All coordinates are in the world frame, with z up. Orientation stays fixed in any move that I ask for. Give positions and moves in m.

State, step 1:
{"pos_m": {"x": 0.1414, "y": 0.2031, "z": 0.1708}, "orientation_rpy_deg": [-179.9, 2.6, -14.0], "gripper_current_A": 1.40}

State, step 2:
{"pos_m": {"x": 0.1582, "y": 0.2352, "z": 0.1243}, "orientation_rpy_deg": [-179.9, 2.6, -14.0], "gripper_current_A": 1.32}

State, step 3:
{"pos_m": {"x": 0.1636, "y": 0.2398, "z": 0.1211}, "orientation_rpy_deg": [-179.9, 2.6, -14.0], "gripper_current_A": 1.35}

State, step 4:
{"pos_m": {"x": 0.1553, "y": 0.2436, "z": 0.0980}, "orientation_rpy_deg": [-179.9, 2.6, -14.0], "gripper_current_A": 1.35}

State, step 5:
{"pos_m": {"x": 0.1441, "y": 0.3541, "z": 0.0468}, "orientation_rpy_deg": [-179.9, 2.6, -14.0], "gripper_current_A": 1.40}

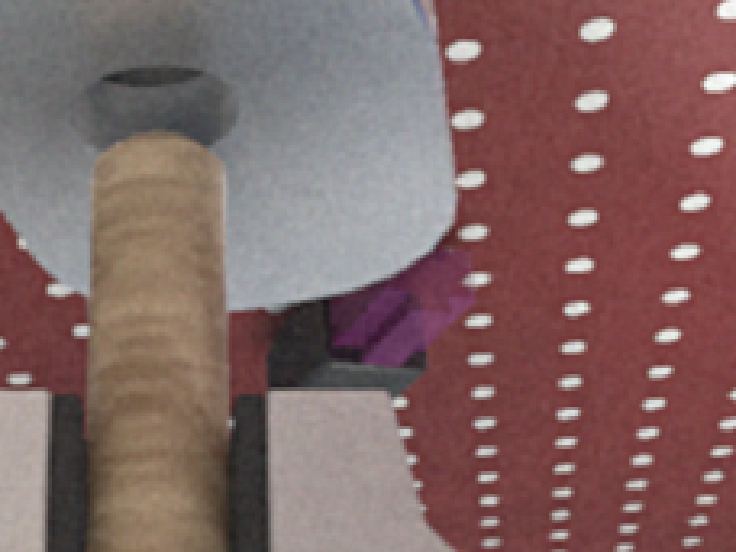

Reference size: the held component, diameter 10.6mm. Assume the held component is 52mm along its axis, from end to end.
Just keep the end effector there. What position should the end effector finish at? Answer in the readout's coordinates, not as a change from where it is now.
{"x": 0.1441, "y": 0.3541, "z": 0.0468}

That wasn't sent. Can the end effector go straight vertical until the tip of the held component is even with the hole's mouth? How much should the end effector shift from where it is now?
{"x": 0.0000, "y": 0.0000, "z": -0.0044}

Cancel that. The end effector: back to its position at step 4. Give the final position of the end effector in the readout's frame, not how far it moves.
{"x": 0.1553, "y": 0.2436, "z": 0.0980}
